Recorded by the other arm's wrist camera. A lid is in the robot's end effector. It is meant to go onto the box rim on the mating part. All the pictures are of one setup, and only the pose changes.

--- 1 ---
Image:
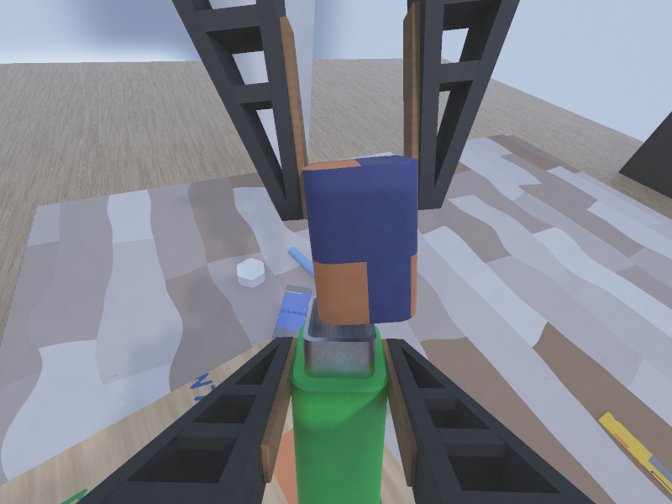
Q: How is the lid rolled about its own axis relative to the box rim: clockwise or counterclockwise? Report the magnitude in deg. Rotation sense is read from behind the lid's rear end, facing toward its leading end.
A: 0.3 degrees counterclockwise

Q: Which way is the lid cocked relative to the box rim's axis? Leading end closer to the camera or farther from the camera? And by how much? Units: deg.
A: 1.1 degrees farther

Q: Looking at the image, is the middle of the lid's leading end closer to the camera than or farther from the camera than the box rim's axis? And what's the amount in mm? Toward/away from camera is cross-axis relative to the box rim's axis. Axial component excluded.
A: 0.5 mm farther

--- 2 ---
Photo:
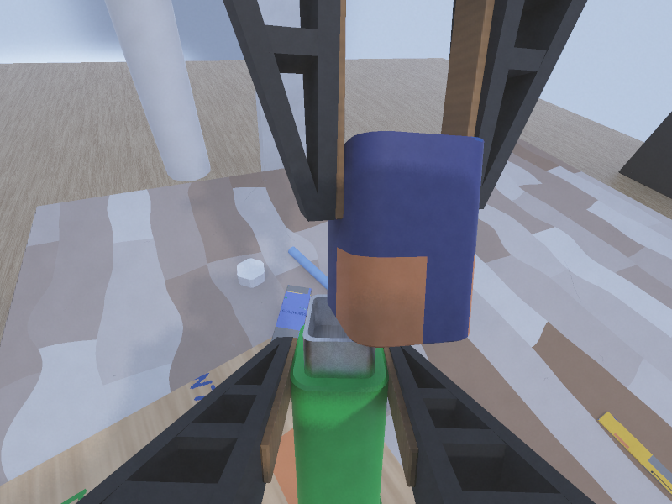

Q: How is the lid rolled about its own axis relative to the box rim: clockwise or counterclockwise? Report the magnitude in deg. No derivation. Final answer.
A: 13.1 degrees counterclockwise

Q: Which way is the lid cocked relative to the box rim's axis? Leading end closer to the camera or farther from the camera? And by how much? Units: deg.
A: 11.5 degrees closer

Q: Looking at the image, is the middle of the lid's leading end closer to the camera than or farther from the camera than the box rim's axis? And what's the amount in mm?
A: 11.1 mm closer

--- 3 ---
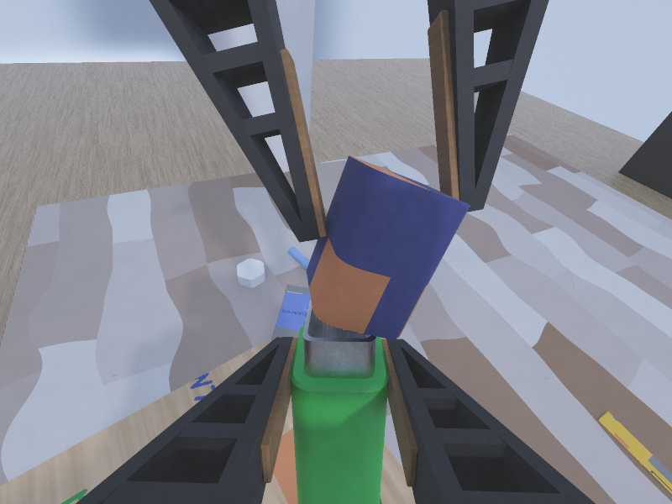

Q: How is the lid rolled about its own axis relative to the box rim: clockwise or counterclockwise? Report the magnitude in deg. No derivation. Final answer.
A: 11.2 degrees counterclockwise

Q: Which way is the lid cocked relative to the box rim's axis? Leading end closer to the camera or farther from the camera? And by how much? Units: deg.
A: 0.7 degrees farther

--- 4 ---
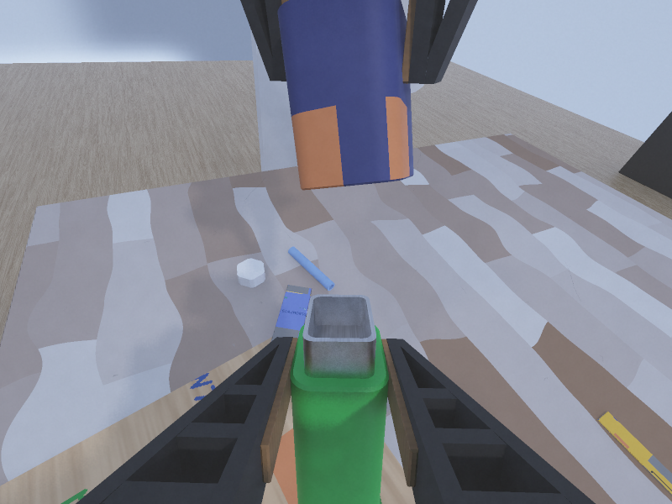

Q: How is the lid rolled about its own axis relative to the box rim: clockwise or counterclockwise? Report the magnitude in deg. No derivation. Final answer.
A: 18.7 degrees clockwise

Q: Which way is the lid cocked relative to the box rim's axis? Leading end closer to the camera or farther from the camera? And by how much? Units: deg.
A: 4.4 degrees closer

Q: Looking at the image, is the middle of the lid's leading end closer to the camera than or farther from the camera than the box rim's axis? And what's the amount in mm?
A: 2.9 mm farther
